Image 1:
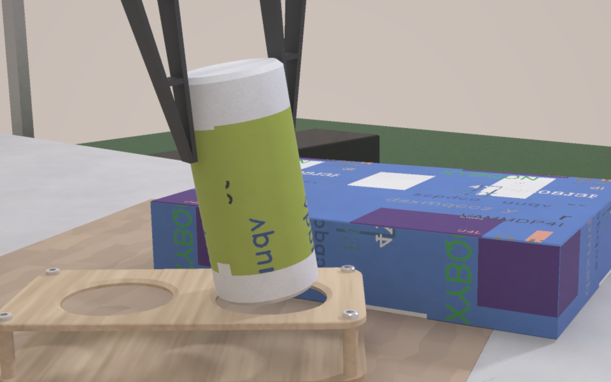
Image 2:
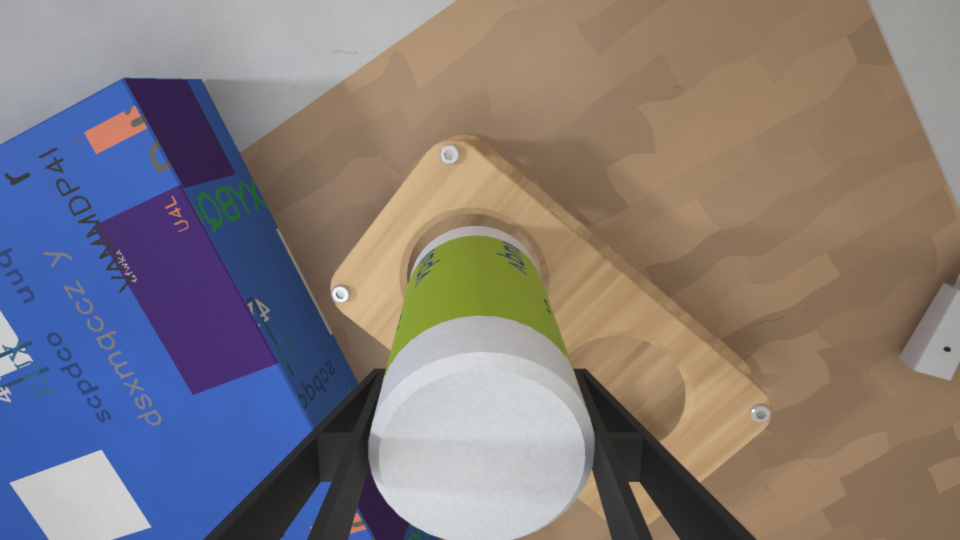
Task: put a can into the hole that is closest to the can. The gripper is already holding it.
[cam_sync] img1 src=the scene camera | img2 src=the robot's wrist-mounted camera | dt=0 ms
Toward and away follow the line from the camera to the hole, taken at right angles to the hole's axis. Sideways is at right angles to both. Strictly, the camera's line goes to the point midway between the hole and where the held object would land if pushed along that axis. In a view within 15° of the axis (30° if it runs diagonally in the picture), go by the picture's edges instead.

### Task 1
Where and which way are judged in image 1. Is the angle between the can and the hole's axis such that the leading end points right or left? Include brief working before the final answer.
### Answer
Leading end at [268, 286]
50 mm back along its center line: [243, 153]
If it were straight, that would be at [264, 149]
The difference has a component of 20.8 px left
At about 2.88 px/mm, that's 20.8 / 2.88 = 7.2 mm
Its back end leans asin(7.2 / 50) = 8° that way, so its leading end points right
Answer: right

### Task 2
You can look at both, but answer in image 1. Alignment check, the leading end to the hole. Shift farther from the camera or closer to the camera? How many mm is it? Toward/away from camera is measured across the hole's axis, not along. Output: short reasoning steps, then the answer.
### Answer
Image 1: leading end at [268, 286], hole at [271, 294]
Image 2: leading end at [475, 286], hole at [473, 282]
Let g be the gap along the axis, d the offset away from image 1's camera, and s the offset to the right in image 1
s ≈ -1.0 mm
In image 1 it looks 2.8 mm out along the axis: 0.95 g + 0.3 d = 2.8
In image 2 it looks 1.0 mm out along the axis: 0.34 g + 0.92 d - 0.18 s = 1.0
Solving: g = 3.0 mm, d = -0.2 mm
Answer: farther, 0.2 mm

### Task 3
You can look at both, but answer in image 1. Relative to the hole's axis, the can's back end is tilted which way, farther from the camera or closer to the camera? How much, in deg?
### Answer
closer, 3°
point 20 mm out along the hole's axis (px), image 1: [269, 240]
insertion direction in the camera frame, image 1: [0.02, 0.98, 0.19]
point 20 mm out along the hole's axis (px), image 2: [462, 305]
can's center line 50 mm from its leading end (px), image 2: [478, 371]
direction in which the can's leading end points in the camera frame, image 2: [-0.02, -0.33, 0.94]
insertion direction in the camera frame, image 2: [0.13, -0.29, 0.95]
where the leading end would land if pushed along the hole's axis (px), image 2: [476, 283]
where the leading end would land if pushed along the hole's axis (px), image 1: [268, 294]
